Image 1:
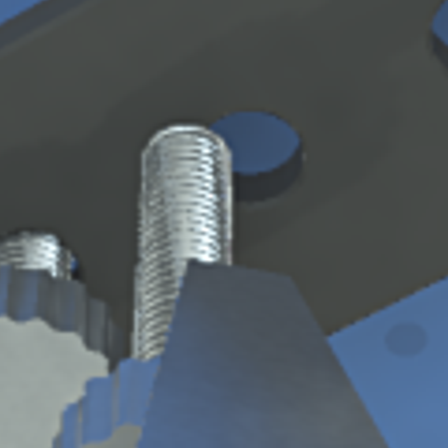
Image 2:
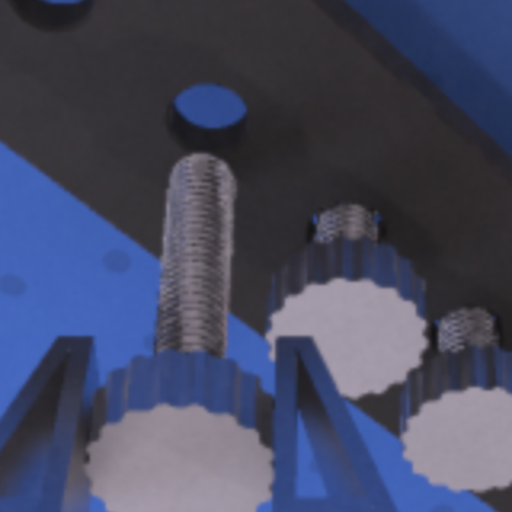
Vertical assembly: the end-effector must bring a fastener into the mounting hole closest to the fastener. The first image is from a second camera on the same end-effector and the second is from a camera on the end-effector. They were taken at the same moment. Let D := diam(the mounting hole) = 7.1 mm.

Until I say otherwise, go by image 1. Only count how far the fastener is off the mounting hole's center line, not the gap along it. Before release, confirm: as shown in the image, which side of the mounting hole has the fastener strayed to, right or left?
Left
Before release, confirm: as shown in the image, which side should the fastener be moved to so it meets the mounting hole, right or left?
Right
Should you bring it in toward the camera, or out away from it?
Out away from it
